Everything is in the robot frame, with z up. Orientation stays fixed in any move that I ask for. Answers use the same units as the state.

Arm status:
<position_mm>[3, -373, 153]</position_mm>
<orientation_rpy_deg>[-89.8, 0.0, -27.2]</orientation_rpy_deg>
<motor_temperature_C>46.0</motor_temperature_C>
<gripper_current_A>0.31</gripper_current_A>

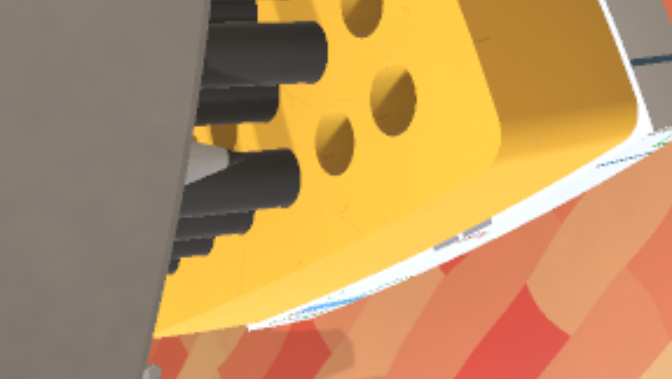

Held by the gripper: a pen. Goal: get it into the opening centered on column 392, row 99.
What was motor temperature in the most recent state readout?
46.0 C
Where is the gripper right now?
[3, -373, 153]
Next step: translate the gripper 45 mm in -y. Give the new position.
[3, -418, 153]
